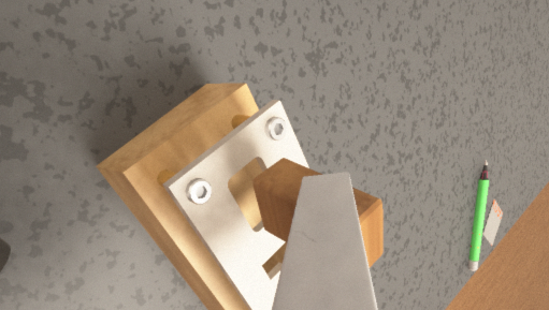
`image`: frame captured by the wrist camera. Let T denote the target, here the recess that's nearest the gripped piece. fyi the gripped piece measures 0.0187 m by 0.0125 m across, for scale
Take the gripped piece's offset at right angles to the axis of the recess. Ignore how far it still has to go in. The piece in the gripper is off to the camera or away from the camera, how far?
To the camera, 1 mm.
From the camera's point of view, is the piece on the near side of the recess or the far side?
The near side.
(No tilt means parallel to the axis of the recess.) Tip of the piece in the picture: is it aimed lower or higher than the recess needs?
higher
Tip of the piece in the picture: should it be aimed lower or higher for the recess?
lower
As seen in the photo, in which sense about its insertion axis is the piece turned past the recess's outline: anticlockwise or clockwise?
clockwise
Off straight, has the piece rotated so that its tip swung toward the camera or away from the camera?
Toward the camera
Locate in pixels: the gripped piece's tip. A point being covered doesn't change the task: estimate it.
(273, 194)
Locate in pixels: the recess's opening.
(257, 195)
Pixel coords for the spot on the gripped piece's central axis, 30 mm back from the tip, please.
(363, 239)
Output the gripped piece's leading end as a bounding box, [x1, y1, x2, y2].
[252, 158, 291, 228]
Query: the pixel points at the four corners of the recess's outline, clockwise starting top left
(224, 182), (259, 153), (286, 206), (255, 235)
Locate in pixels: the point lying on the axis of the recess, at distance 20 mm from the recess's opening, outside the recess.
(305, 211)
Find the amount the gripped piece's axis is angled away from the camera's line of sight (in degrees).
52 deg
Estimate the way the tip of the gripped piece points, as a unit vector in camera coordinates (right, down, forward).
[-0.75, -0.39, 0.54]
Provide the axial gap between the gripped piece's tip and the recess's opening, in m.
0.007 m
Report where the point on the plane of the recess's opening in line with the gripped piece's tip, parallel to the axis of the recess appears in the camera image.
(257, 189)
